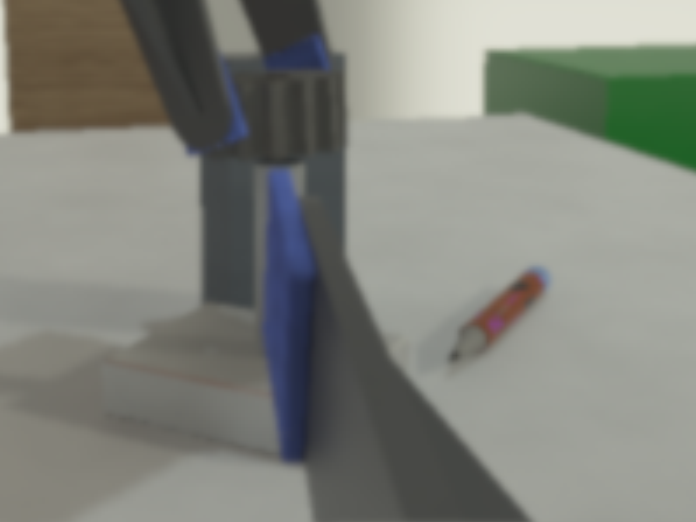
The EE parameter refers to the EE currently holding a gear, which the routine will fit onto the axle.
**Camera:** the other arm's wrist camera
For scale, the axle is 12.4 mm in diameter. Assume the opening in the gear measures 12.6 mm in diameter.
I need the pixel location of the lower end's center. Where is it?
x=269, y=147
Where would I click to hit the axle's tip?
x=279, y=162
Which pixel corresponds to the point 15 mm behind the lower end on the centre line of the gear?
x=265, y=86
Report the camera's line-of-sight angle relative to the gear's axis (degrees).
82°
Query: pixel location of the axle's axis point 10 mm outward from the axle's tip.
x=279, y=121
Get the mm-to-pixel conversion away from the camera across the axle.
0.8
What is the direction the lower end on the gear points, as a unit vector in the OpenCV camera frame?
[0.06, 0.99, 0.13]
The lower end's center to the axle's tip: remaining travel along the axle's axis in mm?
3.6 mm
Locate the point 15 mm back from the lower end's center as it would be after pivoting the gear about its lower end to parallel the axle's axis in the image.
x=268, y=86
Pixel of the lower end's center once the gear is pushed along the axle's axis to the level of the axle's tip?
x=269, y=162
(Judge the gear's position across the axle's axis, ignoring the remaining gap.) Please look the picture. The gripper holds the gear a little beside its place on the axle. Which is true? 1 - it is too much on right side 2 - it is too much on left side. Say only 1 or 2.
2
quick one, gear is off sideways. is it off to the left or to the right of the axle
to the left
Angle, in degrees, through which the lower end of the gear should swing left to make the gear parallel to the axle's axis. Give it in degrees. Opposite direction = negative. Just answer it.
3
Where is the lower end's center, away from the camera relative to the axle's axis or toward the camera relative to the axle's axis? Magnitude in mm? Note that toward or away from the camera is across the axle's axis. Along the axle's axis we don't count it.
Hard to tell from this view: somewhere between 4.0 mm toward and 15.0 mm away. A closer look or another angle would help.
